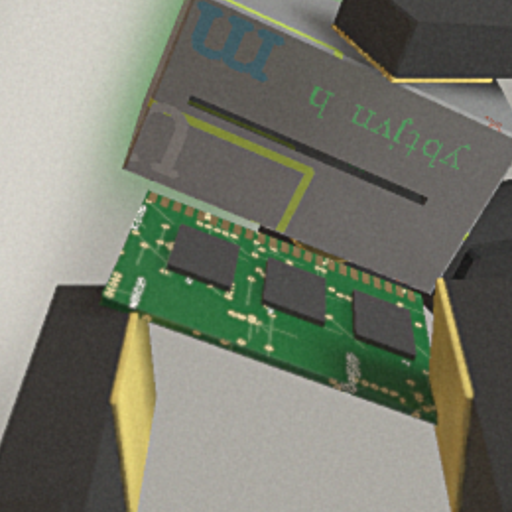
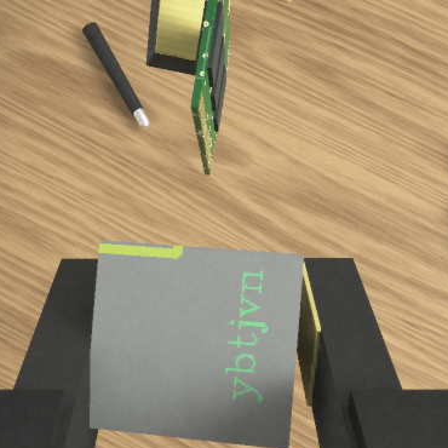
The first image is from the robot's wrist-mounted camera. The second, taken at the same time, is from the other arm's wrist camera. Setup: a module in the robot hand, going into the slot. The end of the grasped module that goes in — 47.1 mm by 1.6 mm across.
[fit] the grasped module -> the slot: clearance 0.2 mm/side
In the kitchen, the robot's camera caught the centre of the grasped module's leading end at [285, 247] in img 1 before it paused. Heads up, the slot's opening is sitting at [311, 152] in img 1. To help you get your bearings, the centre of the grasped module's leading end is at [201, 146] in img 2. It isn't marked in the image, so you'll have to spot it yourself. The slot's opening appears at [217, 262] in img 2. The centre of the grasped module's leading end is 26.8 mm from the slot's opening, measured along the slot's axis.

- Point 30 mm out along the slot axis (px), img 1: [316, 231]
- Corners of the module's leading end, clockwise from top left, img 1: [150, 190], [418, 293], [414, 301], [147, 199]
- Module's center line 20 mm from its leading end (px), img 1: [280, 303]
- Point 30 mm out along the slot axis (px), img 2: [228, 132]
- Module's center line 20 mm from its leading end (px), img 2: [214, 65]
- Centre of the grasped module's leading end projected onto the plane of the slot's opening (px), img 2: [192, 260]
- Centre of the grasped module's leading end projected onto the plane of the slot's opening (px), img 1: [285, 175]

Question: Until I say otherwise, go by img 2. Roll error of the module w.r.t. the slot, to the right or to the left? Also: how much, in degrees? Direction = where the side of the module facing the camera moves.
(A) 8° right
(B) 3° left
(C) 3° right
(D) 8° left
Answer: C

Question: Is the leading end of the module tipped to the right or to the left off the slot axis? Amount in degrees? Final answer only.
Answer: Left, 4°

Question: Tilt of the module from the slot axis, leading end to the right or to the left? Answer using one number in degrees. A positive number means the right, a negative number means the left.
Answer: -4

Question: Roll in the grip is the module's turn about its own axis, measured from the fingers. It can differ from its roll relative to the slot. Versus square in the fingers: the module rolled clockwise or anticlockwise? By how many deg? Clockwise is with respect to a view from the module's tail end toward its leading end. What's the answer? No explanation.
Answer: Clockwise, 23°

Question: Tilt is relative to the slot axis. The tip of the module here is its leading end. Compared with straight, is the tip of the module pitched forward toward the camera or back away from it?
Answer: The tip is pitched forward toward the camera.

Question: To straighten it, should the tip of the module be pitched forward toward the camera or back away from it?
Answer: The tip should be pitched back away from the camera.

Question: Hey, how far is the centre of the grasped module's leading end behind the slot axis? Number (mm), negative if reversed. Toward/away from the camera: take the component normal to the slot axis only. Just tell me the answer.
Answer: 3

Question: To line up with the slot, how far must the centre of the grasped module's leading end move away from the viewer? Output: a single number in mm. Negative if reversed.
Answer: -3

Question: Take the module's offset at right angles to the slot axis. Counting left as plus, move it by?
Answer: -6 mm

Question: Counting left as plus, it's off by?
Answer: 6 mm

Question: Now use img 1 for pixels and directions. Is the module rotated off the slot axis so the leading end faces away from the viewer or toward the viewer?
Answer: Away
